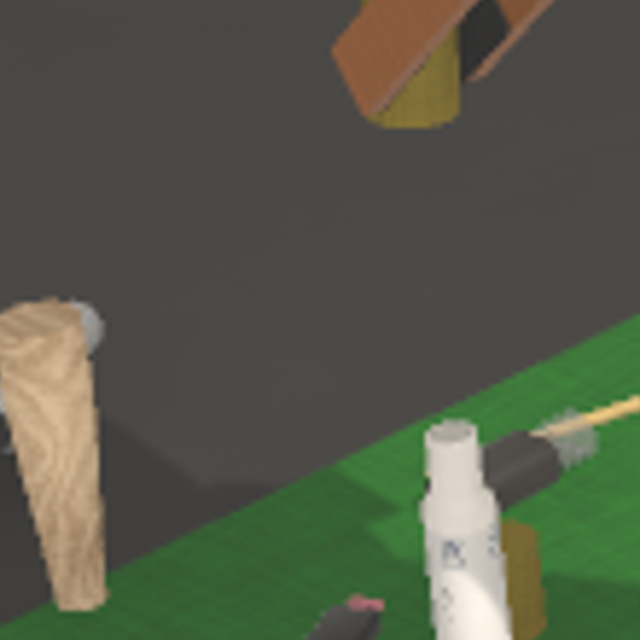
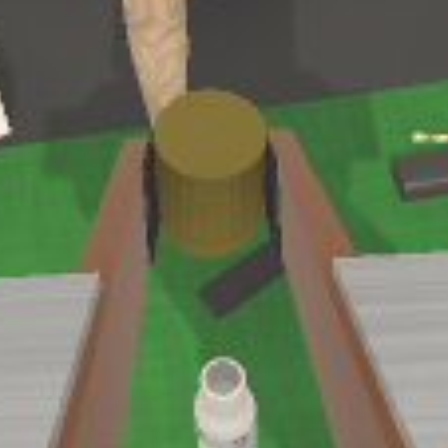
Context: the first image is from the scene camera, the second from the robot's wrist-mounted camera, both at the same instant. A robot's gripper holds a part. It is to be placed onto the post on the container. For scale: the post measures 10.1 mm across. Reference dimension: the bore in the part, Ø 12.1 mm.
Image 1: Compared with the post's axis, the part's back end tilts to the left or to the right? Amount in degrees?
Right, 3°
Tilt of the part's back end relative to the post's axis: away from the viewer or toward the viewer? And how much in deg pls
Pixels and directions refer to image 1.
0°
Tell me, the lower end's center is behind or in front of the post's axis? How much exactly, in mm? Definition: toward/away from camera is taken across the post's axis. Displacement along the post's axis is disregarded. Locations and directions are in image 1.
In front, 0.4 mm
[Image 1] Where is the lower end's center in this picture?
(413, 112)
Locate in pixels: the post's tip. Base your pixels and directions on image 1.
(450, 432)
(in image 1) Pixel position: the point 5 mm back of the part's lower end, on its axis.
(412, 86)
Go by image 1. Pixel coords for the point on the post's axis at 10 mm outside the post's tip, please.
(445, 385)
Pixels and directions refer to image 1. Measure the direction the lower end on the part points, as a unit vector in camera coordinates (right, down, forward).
[0.06, 0.92, 0.38]
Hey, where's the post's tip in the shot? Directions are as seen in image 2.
(222, 378)
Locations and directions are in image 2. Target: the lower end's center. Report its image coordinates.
(209, 213)
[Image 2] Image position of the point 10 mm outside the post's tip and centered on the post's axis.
(221, 358)
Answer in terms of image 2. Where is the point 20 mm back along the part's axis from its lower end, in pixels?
(210, 142)
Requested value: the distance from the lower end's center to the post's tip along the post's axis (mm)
66.3 mm
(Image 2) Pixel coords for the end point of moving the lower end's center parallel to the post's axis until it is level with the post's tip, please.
(221, 379)
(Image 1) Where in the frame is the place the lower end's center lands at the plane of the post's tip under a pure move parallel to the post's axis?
(449, 433)
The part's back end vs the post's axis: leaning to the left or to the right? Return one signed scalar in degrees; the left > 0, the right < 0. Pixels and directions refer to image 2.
-3
